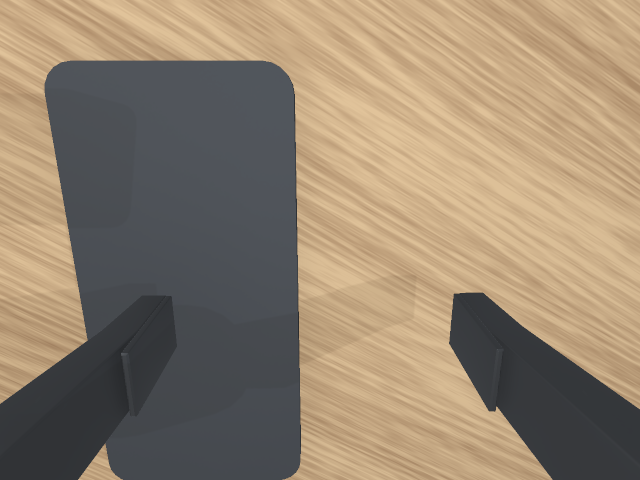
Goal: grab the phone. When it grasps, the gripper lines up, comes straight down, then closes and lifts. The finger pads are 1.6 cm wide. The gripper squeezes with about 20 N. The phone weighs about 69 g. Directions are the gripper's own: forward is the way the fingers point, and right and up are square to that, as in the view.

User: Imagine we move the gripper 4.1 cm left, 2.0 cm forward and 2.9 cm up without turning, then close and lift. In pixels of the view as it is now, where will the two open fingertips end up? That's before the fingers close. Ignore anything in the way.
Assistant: (51, 208) and (309, 207)

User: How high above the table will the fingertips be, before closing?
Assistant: 0.4 cm

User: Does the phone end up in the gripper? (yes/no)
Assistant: yes

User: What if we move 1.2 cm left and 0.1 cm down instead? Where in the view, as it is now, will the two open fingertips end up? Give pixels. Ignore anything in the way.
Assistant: (132, 323) and (408, 320)

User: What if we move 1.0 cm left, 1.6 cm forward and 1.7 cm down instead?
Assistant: (164, 343) and (403, 341)

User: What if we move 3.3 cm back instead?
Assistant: (128, 392) and (497, 388)
